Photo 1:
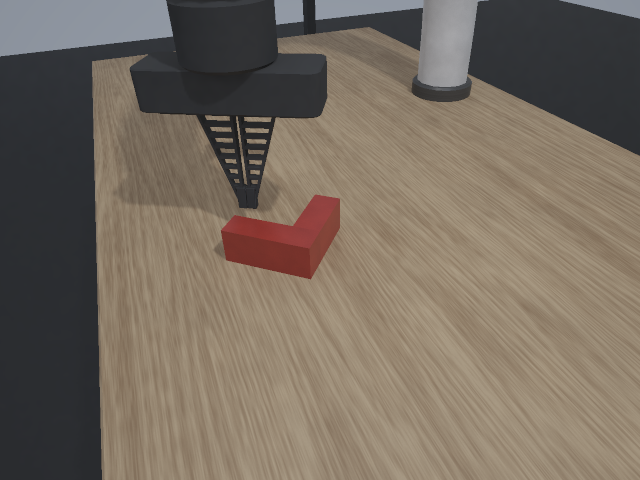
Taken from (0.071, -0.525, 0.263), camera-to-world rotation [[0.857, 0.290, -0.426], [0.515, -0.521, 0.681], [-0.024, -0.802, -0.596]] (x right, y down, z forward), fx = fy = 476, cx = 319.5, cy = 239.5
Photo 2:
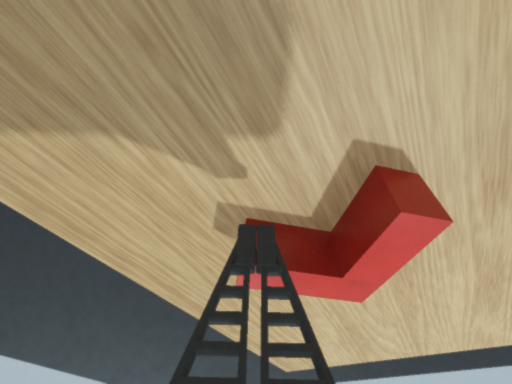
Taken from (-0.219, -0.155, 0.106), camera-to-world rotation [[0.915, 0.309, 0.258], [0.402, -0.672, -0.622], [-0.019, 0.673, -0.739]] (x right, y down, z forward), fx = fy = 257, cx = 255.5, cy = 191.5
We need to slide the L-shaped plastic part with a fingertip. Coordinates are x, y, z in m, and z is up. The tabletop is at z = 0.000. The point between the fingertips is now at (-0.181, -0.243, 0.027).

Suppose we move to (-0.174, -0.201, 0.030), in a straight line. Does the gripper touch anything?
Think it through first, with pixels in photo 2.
Path of the gripper's tip: (256, 229) to (319, 174)
Height above the table: 0.027 m to 0.030 m
Nothing is in the way.
Answer: No.
